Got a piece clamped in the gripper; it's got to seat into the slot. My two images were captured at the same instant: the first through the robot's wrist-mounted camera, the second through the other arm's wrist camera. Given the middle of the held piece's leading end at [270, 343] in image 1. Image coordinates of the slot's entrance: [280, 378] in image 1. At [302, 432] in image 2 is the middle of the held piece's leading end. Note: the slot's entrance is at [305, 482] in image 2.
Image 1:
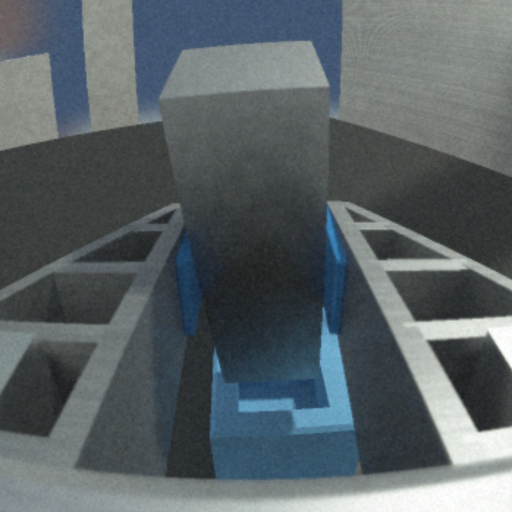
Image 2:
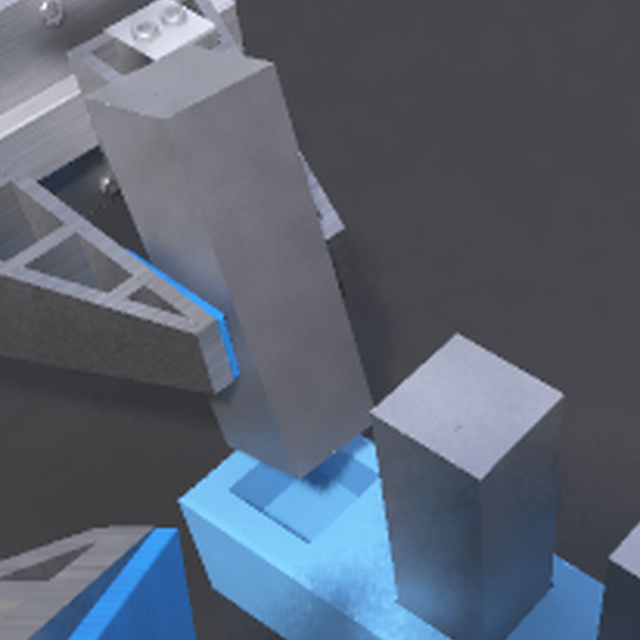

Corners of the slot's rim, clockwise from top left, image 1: [236, 352], [316, 349], [330, 407], [237, 412]
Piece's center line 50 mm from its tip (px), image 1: [255, 188]
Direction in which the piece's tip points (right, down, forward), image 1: [0.05, 0.73, 0.68]
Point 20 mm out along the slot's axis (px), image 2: [291, 423]
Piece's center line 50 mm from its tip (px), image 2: [226, 216]
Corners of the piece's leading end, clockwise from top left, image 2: [228, 445], [306, 389], [377, 420], [298, 480]
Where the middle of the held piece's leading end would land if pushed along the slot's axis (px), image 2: [312, 473]
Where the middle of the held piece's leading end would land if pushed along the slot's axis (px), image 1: [270, 380]
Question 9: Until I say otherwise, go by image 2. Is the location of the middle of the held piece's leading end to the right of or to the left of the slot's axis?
Right
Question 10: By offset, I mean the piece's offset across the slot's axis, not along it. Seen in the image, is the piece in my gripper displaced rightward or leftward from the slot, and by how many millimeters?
Rightward, 2.0 mm
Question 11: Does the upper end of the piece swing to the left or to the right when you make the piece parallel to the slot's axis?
Right
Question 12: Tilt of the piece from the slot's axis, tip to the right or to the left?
Right
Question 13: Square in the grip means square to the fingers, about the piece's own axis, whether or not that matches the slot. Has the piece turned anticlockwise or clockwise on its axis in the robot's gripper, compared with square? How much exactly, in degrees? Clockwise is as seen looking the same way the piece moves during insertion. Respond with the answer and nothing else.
0°
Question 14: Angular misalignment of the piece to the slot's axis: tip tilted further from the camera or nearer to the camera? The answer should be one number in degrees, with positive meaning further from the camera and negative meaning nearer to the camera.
-14
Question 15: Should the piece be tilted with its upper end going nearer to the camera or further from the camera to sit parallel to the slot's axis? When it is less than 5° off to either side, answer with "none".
Nearer
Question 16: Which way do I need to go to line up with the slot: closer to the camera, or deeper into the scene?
Closer to the camera.
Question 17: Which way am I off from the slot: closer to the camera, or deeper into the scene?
Deeper into the scene.
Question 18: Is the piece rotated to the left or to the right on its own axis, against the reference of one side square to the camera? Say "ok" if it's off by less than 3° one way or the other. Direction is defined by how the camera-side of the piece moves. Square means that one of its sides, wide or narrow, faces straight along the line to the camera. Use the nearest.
Right
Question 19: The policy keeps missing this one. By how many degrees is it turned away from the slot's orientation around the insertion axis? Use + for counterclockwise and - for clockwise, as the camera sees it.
-3°
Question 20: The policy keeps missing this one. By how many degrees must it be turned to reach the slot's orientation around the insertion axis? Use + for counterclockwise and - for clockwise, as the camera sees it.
3°
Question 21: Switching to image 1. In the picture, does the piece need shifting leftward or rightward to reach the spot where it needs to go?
It needs shifting rightward.
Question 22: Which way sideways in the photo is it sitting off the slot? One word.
left
